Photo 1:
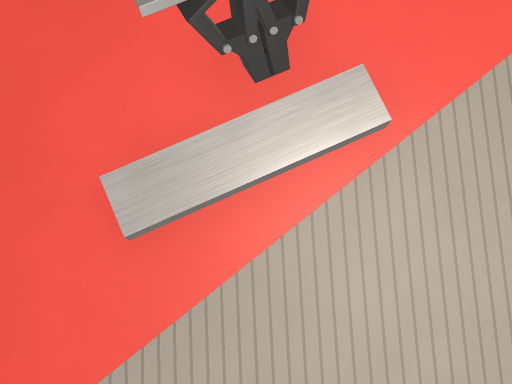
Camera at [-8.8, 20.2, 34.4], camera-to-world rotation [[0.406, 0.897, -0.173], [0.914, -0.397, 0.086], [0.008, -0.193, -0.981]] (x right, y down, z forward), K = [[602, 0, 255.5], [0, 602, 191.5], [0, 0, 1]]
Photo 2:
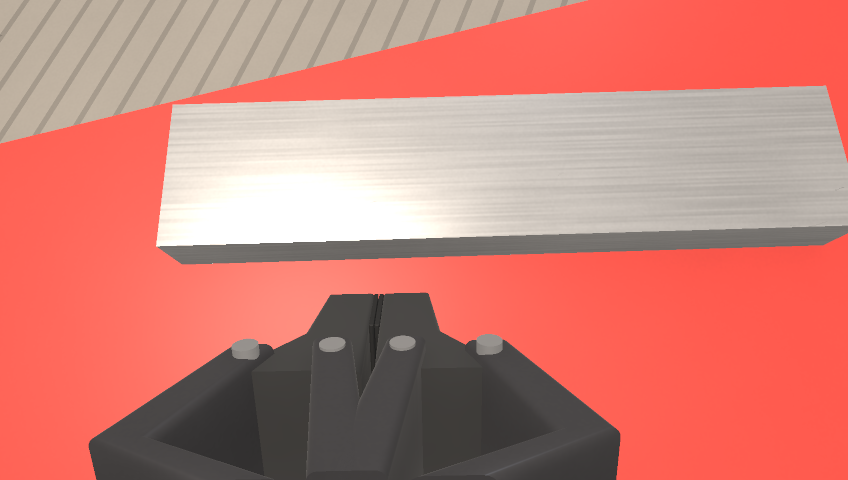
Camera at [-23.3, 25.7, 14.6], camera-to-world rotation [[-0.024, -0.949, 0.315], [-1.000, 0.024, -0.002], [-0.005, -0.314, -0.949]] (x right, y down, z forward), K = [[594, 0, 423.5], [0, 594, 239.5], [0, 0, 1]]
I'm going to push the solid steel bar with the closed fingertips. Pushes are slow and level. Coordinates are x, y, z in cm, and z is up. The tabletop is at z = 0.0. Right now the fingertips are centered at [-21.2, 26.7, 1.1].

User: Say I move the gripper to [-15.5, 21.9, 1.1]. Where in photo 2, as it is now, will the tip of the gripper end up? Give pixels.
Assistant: [564, 109]

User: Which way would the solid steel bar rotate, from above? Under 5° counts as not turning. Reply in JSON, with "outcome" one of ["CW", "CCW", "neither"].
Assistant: {"outcome": "neither"}
